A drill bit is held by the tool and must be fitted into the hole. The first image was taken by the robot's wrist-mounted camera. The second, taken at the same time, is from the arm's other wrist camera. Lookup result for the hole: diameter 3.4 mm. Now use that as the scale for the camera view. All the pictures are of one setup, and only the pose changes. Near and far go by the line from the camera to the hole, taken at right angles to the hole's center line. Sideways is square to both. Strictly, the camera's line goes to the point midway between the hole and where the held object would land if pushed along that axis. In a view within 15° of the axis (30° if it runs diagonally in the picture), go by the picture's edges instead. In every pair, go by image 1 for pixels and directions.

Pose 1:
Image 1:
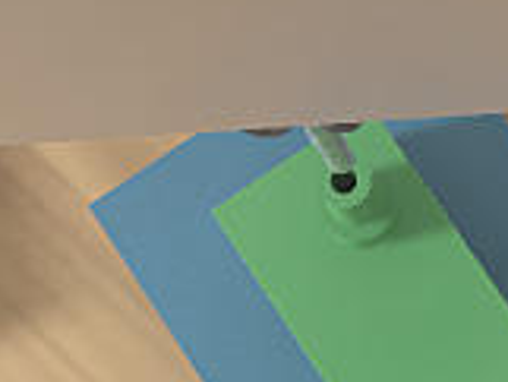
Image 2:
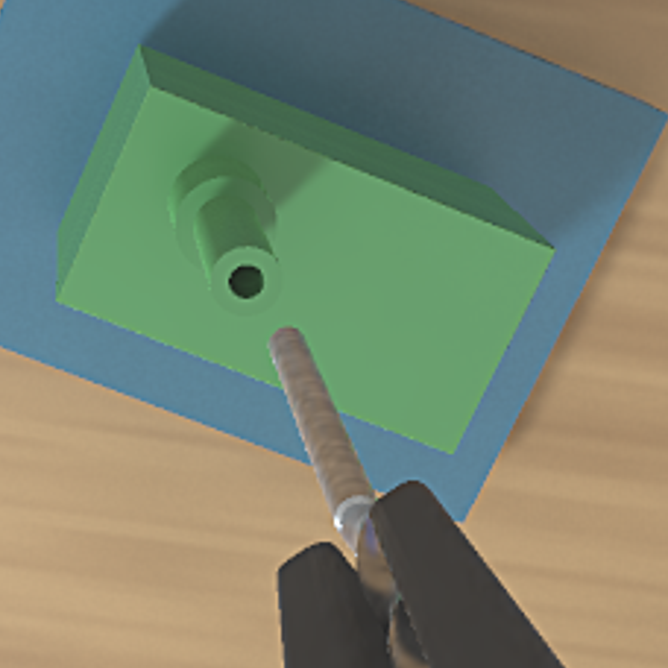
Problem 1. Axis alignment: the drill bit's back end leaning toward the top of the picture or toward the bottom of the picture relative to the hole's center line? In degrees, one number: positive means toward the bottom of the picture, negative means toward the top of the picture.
0.6
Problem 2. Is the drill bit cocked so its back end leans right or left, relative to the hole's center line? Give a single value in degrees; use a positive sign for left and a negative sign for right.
-0.1
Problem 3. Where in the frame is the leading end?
[341, 160]
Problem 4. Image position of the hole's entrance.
[343, 180]
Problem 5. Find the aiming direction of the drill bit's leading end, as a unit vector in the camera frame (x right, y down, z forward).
[0.03, 0.11, 0.99]

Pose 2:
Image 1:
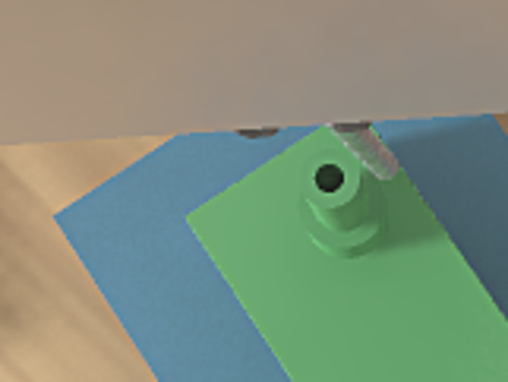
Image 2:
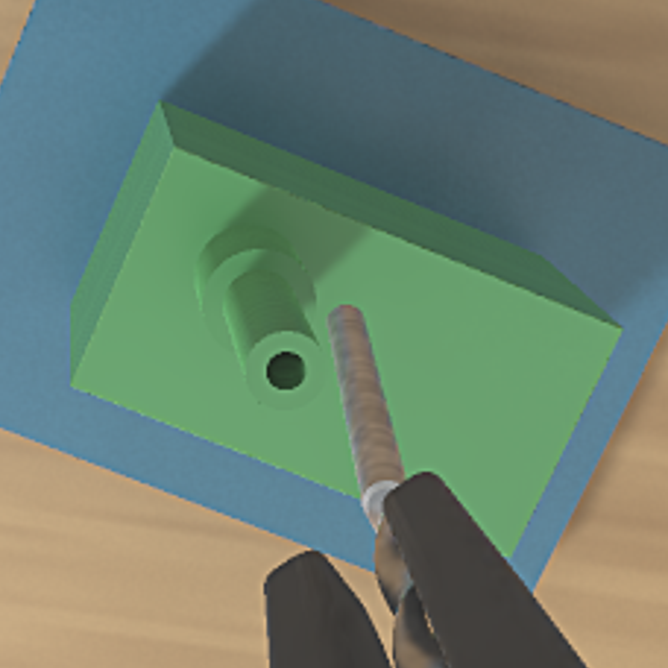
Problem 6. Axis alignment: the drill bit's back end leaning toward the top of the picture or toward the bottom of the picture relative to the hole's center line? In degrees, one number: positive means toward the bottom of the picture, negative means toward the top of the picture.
0.8
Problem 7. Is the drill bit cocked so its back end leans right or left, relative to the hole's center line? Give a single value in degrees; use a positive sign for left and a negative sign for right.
7.5
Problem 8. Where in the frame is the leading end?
[385, 167]
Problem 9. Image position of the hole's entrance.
[329, 178]
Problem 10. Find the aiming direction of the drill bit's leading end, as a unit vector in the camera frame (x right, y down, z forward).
[0.15, 0.14, 0.98]

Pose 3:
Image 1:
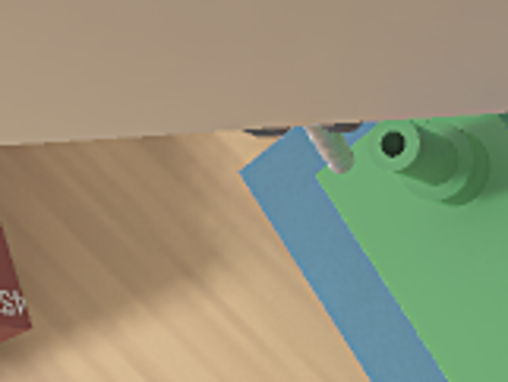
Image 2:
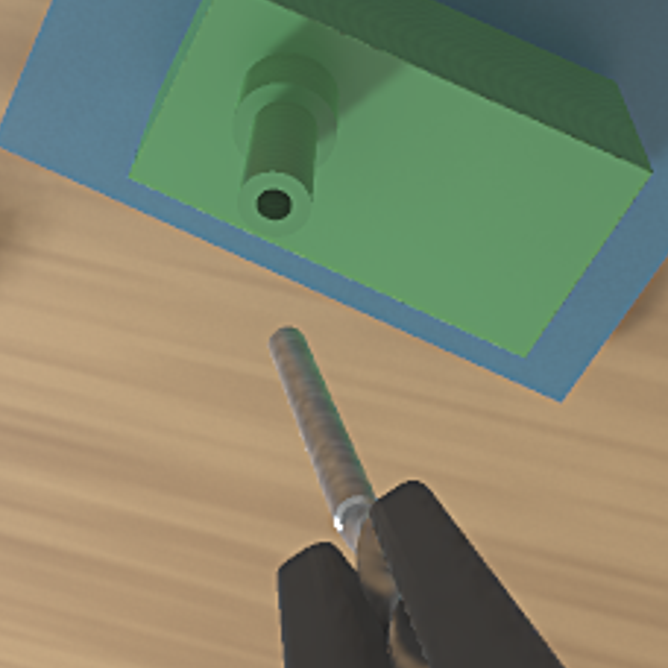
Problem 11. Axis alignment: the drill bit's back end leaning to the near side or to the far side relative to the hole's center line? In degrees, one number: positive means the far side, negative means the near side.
-15.0
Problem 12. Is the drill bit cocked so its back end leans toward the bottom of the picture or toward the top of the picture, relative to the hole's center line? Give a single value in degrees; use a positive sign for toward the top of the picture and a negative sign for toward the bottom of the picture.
8.4
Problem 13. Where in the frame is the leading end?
[341, 160]
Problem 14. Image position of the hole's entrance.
[393, 143]
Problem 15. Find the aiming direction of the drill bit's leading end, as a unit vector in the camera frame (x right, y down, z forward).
[0.03, 0.11, 0.99]

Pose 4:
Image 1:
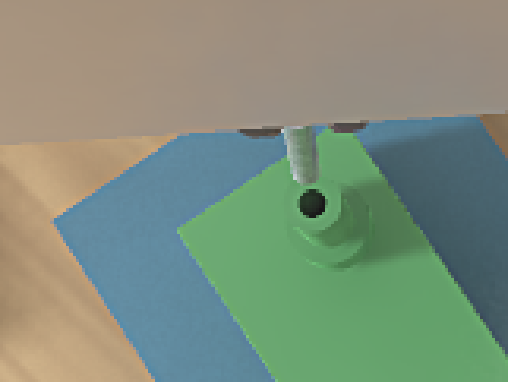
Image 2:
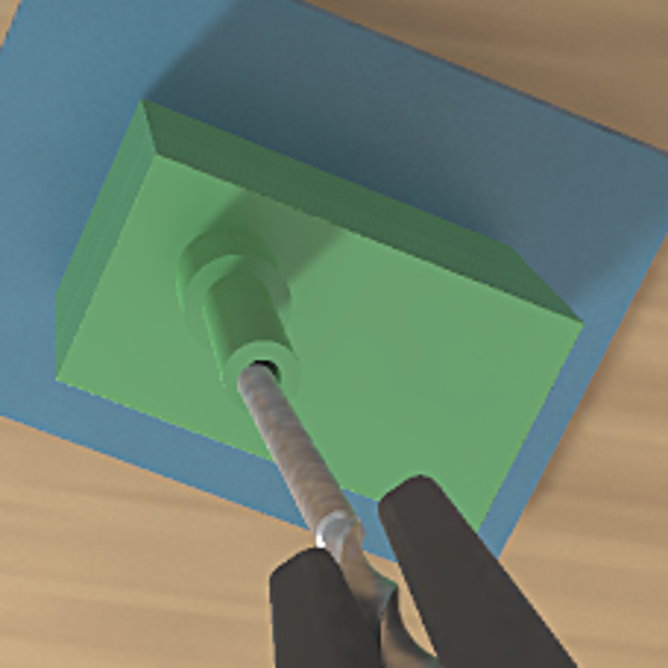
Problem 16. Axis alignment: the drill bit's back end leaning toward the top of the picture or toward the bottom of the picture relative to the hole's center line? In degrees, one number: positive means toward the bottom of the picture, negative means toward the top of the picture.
-2.4
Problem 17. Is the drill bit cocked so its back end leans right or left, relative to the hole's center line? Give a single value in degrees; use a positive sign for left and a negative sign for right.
-5.2
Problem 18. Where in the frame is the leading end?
[306, 172]
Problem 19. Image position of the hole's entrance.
[312, 203]
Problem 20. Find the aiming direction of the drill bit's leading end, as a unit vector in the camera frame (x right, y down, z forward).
[-0.06, 0.16, 0.99]

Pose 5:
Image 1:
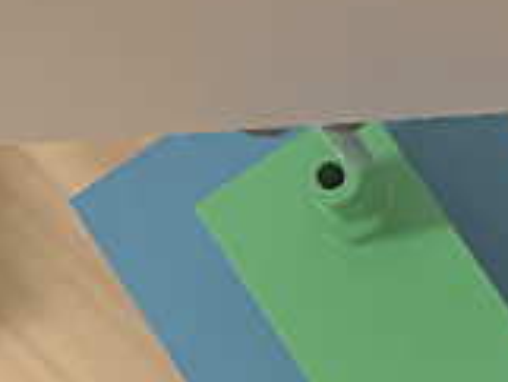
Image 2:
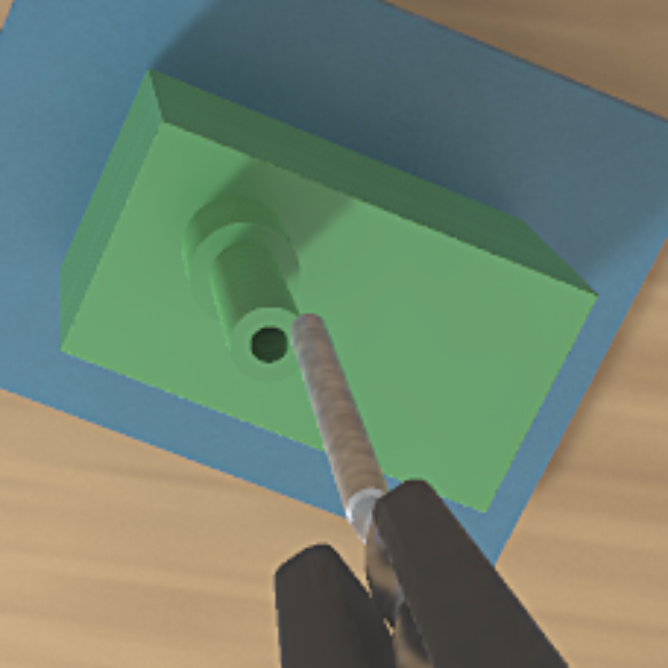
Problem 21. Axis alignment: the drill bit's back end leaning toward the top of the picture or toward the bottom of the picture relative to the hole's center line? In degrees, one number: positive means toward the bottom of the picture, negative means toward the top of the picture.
0.0
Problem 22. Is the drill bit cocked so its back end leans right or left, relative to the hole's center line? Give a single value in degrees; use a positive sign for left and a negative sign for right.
2.0
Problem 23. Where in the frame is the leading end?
[359, 159]
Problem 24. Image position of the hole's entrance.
[330, 175]
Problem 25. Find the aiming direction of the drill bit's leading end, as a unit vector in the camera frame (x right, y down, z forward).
[0.08, 0.11, 0.99]
